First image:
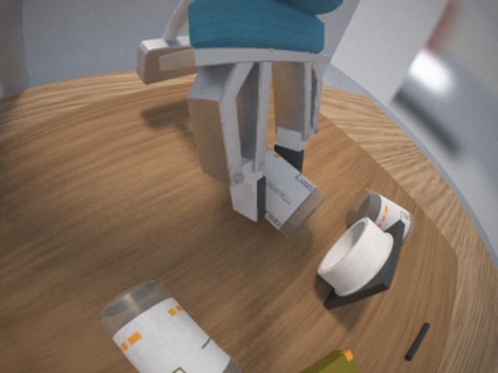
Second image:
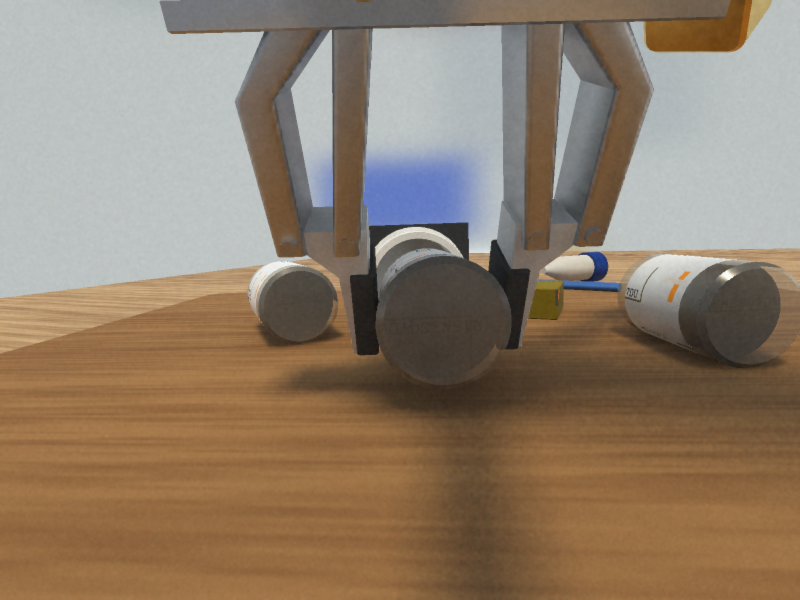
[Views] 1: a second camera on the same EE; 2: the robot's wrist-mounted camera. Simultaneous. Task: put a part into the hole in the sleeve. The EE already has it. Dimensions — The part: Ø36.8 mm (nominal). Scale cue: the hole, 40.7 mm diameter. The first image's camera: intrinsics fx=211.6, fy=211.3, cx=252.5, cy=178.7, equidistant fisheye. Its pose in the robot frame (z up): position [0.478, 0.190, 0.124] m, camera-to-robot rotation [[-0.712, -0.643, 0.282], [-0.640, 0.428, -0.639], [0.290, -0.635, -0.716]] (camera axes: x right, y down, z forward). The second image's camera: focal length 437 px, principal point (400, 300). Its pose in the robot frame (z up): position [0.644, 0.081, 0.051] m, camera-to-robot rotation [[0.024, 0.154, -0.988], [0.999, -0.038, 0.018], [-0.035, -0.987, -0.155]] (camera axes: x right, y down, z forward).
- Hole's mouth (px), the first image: (342, 245)
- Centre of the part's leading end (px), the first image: (307, 217)
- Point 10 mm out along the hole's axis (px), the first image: (331, 235)
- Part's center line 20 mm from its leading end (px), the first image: (284, 197)
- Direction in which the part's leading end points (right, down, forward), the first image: [0.71, 0.64, -0.28]
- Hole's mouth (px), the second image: (418, 283)
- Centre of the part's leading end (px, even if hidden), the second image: (426, 294)
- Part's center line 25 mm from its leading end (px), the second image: (432, 305)
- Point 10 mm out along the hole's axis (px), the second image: (419, 285)
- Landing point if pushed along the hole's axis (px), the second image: (421, 285)
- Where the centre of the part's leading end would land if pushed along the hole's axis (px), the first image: (340, 247)
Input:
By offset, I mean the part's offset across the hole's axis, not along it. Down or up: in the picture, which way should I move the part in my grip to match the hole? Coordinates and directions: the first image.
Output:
up
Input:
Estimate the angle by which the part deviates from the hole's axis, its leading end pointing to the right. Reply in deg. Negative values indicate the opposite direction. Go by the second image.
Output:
0.0
